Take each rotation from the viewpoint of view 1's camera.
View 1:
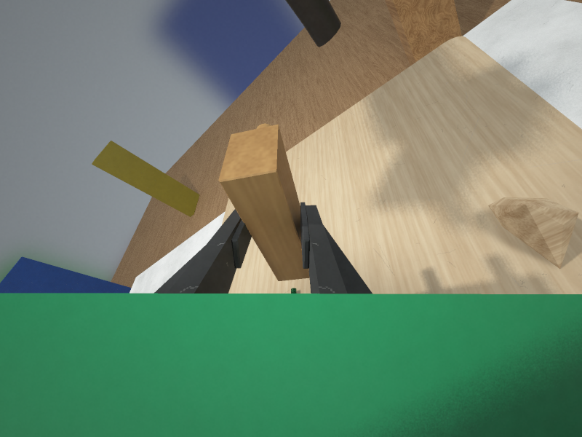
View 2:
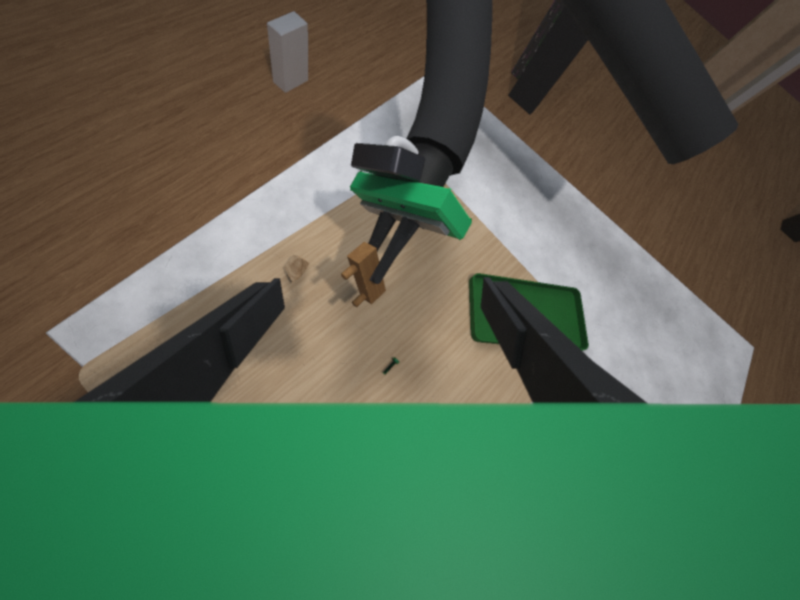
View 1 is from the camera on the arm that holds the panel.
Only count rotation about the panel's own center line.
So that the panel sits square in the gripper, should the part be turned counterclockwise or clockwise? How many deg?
Clockwise, 11 deg
